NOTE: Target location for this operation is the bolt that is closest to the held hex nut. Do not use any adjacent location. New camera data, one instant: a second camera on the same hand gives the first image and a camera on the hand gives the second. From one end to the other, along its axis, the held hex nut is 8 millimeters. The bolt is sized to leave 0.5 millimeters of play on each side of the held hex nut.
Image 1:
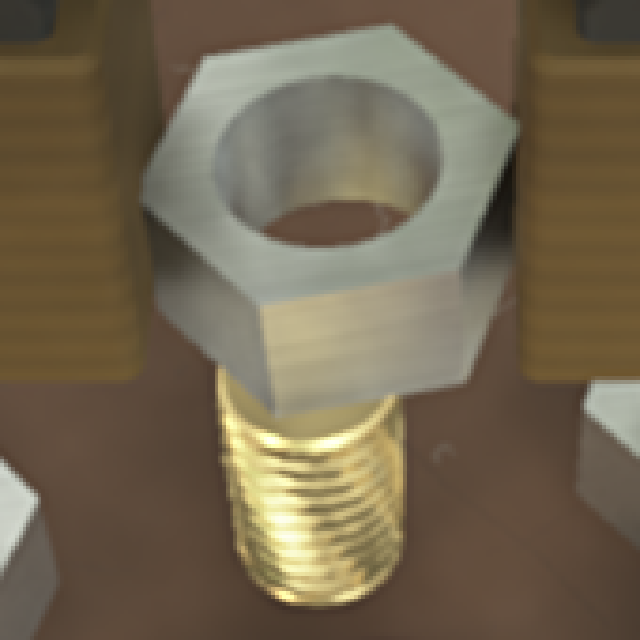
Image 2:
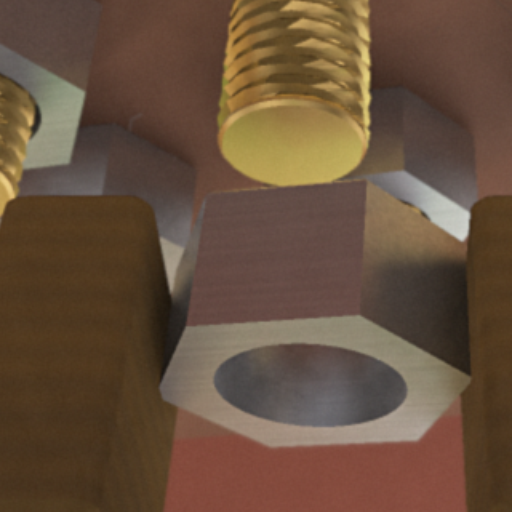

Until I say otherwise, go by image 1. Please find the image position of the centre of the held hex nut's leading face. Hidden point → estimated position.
[341, 280]

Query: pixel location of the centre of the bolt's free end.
[307, 374]

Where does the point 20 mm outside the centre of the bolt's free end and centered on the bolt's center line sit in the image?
[285, 97]

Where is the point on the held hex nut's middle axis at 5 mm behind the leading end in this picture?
[333, 211]

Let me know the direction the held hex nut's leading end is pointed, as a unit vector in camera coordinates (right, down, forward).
[0.04, 0.51, 0.86]

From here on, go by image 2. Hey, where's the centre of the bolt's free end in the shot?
[292, 147]

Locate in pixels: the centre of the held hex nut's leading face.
[321, 255]

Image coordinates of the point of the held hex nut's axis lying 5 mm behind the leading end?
[315, 330]

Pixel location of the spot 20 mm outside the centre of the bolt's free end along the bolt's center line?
[274, 451]

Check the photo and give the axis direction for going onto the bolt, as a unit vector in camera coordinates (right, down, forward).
[0.00, -0.77, 0.64]

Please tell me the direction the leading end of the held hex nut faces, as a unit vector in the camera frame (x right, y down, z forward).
[0.04, -0.77, 0.64]

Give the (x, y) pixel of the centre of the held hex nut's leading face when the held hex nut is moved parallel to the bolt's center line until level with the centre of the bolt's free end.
[325, 150]

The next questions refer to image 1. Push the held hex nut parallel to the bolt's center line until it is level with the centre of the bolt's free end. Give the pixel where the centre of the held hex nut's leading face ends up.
[347, 377]

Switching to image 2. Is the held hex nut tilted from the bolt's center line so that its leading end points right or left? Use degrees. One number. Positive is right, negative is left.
2.2

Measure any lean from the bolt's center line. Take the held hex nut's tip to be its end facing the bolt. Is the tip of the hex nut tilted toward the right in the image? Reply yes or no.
yes
